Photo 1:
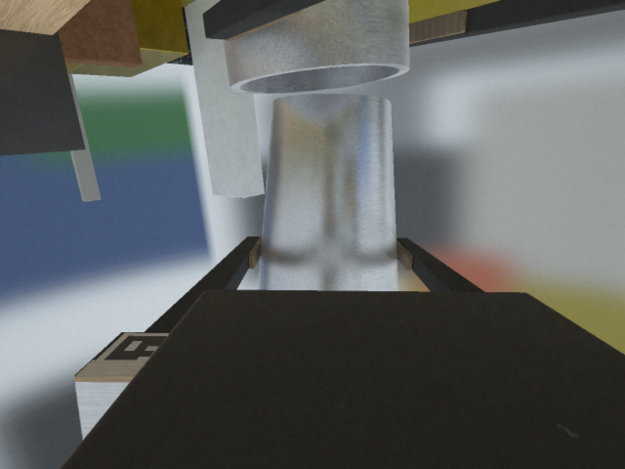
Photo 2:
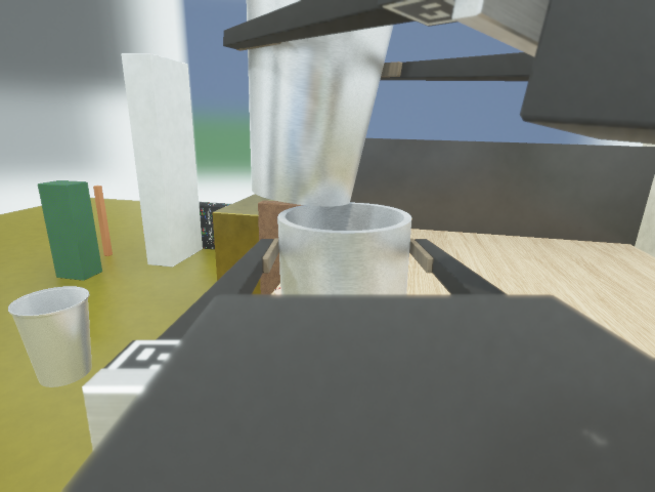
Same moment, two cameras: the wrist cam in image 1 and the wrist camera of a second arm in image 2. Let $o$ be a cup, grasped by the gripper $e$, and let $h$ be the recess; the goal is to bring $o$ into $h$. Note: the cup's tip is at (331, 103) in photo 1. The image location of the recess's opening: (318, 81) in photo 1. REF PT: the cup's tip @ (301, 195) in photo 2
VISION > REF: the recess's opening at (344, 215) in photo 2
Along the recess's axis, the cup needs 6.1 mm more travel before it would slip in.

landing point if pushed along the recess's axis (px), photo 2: (301, 206)
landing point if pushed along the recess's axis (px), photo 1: (330, 88)
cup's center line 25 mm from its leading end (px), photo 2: (306, 145)

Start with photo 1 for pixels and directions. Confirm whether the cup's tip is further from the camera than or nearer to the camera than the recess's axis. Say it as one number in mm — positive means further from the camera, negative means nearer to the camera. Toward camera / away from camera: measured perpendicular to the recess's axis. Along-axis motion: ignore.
29.0
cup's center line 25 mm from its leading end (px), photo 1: (330, 162)

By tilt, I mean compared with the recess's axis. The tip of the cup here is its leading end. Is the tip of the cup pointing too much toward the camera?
No

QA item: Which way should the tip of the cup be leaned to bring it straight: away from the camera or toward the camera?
The tip should be leaned 4° toward the camera.
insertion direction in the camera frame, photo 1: [-0.10, -0.96, -0.27]

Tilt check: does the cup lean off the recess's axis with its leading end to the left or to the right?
right

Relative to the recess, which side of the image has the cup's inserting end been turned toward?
Right
